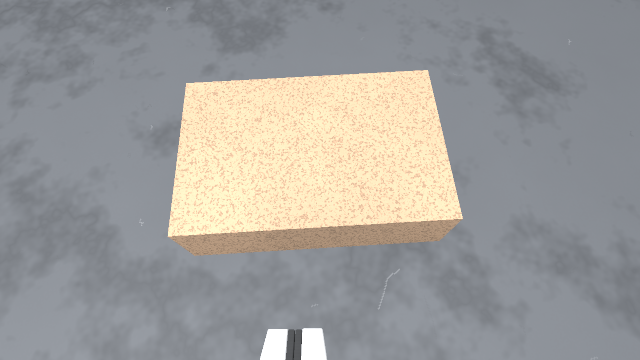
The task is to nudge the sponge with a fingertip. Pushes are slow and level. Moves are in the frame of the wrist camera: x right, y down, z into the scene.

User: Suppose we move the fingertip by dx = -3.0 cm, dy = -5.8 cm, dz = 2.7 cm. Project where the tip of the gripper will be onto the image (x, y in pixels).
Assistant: [228, 175]

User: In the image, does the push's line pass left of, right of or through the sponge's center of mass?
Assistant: Left of it

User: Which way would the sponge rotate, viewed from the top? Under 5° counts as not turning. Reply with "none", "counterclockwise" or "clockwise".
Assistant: clockwise

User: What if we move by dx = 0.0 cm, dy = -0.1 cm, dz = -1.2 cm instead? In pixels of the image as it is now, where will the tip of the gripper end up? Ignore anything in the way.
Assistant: [293, 354]
